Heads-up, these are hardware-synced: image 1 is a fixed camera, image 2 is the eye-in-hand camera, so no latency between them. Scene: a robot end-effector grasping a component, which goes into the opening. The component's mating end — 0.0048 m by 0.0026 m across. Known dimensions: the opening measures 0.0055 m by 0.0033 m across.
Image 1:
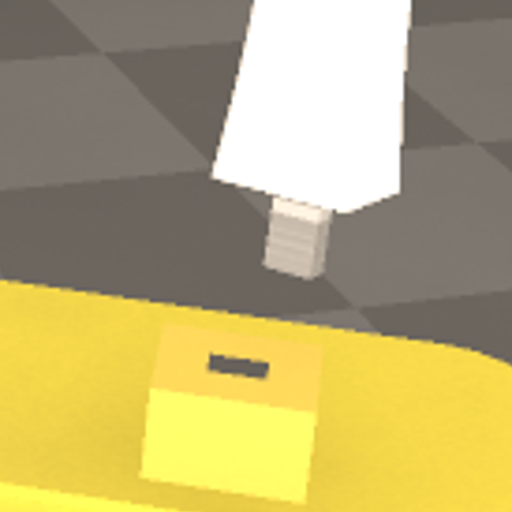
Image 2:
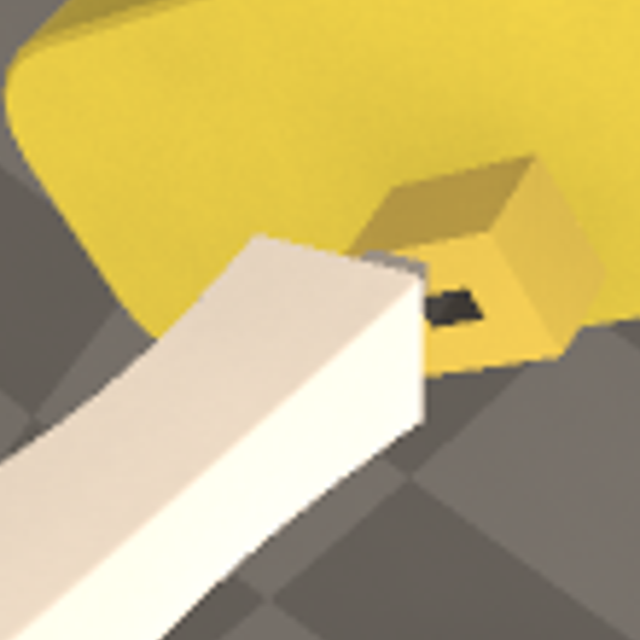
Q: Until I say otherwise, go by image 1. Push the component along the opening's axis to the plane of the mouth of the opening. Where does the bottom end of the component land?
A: (285, 328)
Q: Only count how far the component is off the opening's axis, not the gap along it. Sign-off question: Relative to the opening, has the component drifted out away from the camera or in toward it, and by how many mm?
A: Out away from the camera, 8.7 mm
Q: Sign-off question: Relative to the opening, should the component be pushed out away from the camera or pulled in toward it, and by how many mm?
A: In toward the camera, 8.7 mm
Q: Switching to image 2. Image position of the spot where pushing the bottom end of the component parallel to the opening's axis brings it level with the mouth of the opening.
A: (436, 216)
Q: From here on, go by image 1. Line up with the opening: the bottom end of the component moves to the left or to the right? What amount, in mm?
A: 3.8 mm left
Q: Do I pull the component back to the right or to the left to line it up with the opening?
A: left
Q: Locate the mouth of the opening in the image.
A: (238, 366)
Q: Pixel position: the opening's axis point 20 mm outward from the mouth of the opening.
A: (262, 172)
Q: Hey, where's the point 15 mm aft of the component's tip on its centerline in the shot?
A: (315, 116)
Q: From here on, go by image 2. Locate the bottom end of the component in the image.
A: (399, 270)
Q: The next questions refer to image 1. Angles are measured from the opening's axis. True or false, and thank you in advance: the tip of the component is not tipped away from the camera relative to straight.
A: True
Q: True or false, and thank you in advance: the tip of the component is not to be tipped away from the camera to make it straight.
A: False
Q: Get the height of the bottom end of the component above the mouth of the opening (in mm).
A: 6.2
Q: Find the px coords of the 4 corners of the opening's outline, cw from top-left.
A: (210, 353), (269, 362), (266, 379), (206, 370)
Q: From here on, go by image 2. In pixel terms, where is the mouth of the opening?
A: (449, 308)
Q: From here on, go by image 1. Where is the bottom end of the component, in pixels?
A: (292, 270)
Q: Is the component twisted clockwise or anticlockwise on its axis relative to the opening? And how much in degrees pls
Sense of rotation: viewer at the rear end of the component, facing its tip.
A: 24° clockwise
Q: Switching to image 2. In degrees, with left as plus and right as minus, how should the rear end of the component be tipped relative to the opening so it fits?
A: -9°
